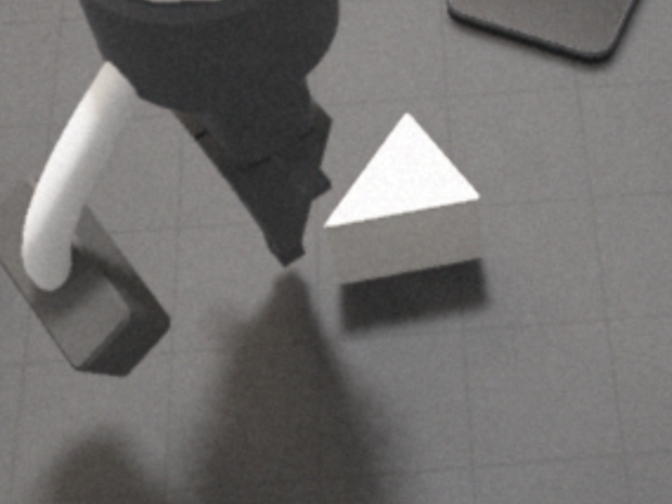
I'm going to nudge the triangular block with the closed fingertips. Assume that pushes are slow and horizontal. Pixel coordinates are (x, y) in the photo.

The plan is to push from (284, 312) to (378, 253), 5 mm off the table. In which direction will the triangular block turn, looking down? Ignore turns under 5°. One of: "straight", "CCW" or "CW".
straight

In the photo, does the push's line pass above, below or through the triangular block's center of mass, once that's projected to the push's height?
Through it

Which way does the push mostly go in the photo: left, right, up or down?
right
